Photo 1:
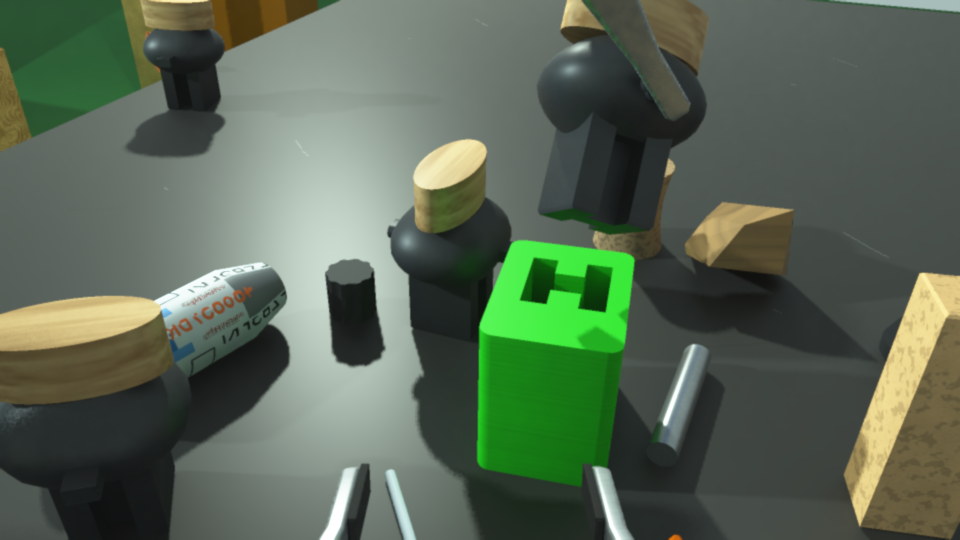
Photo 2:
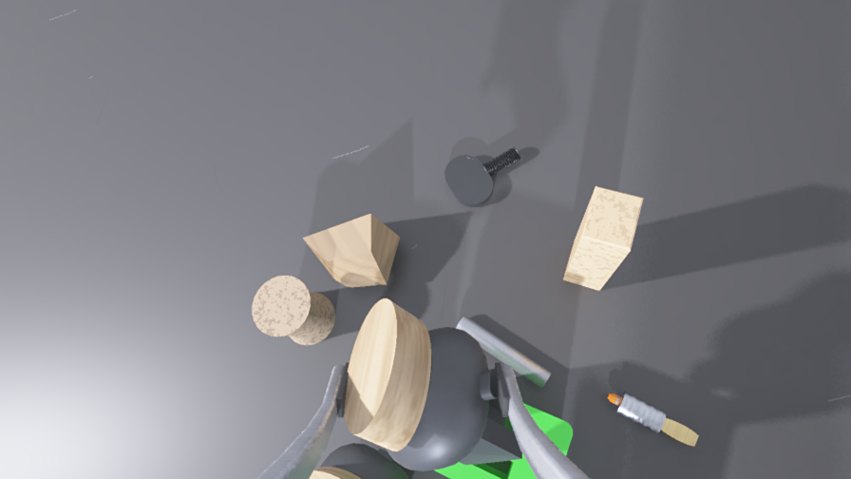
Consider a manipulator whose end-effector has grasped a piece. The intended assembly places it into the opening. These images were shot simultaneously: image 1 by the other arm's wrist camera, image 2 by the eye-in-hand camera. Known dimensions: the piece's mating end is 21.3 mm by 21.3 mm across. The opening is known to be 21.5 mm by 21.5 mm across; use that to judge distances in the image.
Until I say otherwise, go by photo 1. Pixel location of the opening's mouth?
x=567, y=283
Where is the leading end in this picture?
x=592, y=222
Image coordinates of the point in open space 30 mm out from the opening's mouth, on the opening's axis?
x=577, y=178
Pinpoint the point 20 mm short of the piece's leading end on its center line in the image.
x=610, y=143
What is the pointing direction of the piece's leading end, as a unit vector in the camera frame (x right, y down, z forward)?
[-0.23, 0.97, -0.08]
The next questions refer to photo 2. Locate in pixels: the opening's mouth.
x=489, y=438
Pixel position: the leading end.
x=495, y=428
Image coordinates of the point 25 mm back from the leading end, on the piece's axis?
x=447, y=402
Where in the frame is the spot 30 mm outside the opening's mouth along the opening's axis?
x=485, y=443
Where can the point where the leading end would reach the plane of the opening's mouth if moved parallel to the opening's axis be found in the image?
x=496, y=426
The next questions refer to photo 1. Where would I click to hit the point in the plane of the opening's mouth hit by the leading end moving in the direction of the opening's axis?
x=585, y=288
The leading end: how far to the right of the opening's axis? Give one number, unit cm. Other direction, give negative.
0.46
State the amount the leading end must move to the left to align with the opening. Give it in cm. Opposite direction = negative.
0.46
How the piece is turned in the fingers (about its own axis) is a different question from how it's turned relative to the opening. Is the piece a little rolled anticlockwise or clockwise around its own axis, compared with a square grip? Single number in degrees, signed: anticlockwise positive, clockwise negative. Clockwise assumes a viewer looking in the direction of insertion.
-8
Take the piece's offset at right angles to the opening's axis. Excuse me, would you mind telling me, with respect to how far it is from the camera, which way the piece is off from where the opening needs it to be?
Too near the camera
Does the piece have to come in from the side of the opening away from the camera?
No
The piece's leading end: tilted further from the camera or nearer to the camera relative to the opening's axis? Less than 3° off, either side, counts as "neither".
Nearer
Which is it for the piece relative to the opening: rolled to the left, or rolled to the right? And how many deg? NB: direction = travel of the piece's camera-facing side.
26° right
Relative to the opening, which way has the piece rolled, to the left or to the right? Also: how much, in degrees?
26° right
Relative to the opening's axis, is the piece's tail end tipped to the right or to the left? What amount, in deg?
7° right
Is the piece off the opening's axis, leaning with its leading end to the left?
Yes
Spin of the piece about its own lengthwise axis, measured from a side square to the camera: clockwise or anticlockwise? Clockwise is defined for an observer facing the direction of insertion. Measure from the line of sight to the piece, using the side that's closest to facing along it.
Anticlockwise
